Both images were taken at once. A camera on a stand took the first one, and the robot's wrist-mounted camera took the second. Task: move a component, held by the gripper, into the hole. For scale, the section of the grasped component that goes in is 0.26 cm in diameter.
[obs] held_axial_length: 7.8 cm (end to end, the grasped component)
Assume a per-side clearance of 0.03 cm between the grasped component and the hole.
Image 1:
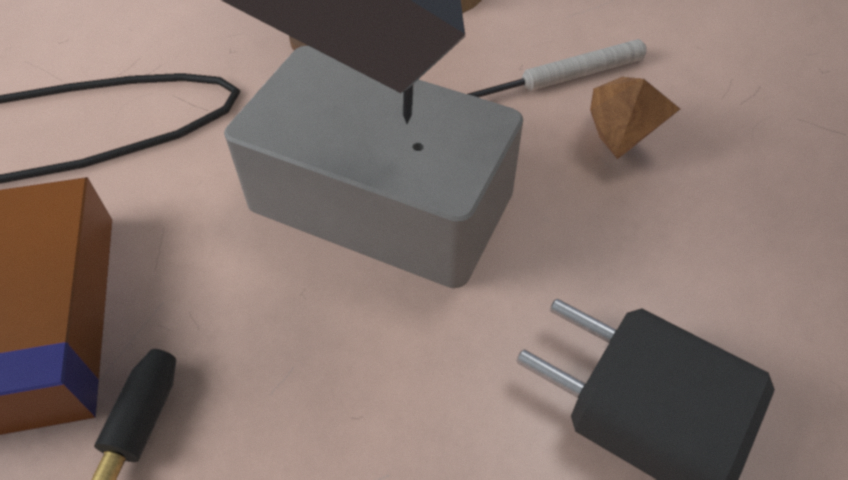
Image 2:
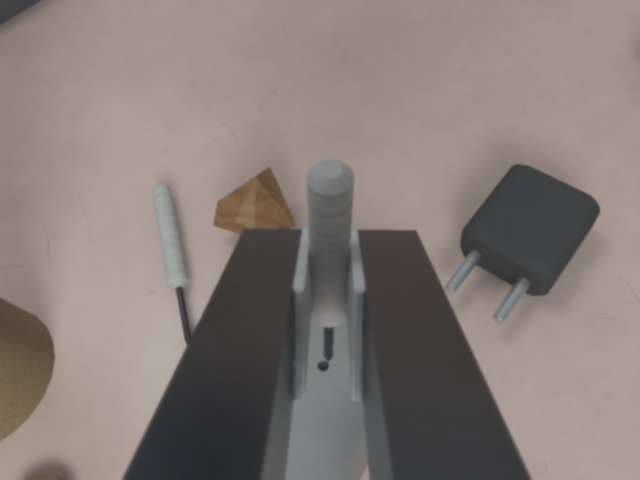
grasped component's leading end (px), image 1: (406, 123)
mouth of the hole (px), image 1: (418, 146)
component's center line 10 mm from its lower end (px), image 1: (408, 98)
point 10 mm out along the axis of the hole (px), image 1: (417, 121)
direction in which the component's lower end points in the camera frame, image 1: [-0.05, 0.52, 0.85]
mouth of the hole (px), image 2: (323, 365)
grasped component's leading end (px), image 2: (328, 361)
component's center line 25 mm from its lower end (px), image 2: (328, 318)
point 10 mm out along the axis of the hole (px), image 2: (319, 352)
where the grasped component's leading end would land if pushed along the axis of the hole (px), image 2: (332, 375)
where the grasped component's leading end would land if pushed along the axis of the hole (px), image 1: (408, 153)
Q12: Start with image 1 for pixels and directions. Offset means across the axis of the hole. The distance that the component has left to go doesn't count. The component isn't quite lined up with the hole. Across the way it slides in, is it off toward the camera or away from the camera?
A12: toward
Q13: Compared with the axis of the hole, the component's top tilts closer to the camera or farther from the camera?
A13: closer
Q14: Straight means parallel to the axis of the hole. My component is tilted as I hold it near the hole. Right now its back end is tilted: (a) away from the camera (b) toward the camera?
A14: b
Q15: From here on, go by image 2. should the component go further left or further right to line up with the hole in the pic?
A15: further left
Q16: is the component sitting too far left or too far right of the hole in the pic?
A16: too far right
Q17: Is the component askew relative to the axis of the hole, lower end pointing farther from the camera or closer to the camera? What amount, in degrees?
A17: 1° closer
